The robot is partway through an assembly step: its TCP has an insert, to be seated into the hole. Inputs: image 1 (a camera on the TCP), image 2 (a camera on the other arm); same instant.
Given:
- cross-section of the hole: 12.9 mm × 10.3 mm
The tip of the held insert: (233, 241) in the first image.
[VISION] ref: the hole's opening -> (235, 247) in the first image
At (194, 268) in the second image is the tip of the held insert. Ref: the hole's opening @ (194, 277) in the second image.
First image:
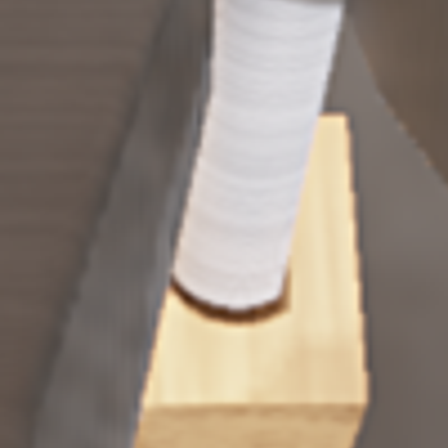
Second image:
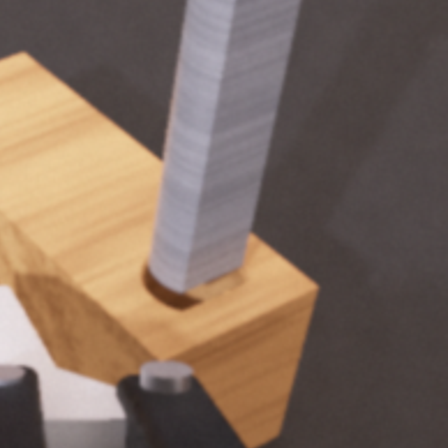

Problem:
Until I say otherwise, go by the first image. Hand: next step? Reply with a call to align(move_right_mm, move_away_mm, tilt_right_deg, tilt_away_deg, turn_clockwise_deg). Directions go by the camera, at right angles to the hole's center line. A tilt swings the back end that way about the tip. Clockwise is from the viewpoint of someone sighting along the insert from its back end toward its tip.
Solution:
align(0.3, 0.0, 0, 0, 0)
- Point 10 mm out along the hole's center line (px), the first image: (244, 197)
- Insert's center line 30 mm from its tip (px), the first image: (262, 70)
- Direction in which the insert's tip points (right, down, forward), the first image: [0.00, 0.53, 0.85]
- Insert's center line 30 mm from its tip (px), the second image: (231, 67)
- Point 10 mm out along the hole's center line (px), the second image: (205, 216)
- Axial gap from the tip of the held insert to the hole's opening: 1.3 mm
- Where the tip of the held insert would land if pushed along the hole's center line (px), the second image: (193, 276)
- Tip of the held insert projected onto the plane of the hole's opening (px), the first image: (232, 247)
